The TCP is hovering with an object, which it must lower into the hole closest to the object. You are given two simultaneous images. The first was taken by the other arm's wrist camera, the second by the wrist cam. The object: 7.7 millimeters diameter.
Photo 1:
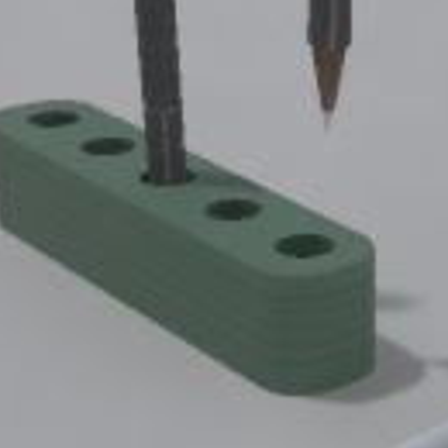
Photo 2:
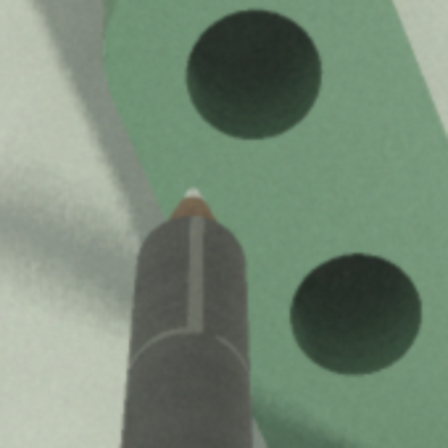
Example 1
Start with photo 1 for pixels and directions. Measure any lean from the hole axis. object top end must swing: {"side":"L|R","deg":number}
{"side":"L","deg":2.3}
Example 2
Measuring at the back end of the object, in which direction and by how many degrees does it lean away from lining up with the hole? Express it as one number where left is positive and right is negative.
-2.3°
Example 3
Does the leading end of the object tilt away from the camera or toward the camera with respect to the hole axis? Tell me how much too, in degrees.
away, 0.5 degrees
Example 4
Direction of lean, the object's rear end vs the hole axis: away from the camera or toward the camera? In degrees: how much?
toward, 0.5 degrees
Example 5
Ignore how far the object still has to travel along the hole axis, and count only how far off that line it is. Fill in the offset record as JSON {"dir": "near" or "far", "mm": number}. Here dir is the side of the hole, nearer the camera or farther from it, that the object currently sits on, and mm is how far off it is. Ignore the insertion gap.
{"dir": "far", "mm": 4.3}
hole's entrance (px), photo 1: (304,245)
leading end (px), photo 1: (327,131)
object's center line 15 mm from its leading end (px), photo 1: (328,53)
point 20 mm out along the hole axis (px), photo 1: (301,145)
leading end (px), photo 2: (193,192)
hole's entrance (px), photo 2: (253,75)
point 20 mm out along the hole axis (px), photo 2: (267,149)
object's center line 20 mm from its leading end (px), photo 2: (190,283)
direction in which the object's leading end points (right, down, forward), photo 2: [0.06, -0.31, 0.95]
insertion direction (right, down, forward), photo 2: [0.03, -0.33, 0.94]
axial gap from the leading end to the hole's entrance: 2.12 cm
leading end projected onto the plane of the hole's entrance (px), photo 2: (185,110)
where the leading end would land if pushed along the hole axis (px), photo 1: (330,236)
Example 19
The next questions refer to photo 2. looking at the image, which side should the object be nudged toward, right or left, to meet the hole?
right
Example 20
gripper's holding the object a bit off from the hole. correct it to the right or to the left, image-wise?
to the right
